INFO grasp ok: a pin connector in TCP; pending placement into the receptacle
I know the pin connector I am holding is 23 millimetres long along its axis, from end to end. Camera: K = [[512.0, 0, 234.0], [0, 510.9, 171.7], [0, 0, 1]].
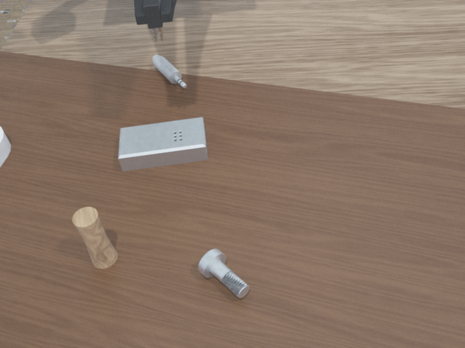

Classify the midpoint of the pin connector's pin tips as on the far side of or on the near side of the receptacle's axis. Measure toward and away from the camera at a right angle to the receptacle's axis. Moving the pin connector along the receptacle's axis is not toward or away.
far side
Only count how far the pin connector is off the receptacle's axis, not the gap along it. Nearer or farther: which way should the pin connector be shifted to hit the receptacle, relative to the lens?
Nearer
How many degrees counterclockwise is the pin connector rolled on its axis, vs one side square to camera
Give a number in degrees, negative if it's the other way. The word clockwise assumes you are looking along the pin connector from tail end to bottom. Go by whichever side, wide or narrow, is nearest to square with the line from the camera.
-7
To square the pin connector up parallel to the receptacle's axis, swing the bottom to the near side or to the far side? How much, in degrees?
0°
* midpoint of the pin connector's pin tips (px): (159, 37)
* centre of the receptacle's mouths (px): (177, 136)
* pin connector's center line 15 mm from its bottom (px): (153, 13)
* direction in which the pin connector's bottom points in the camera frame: [0.08, 0.68, 0.73]
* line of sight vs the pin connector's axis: 59°
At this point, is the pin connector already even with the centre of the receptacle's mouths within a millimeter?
no
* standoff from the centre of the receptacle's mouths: 64 mm
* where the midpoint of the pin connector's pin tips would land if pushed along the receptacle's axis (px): (177, 120)
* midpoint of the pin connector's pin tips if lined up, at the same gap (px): (158, 52)
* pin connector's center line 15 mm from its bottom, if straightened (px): (153, 13)
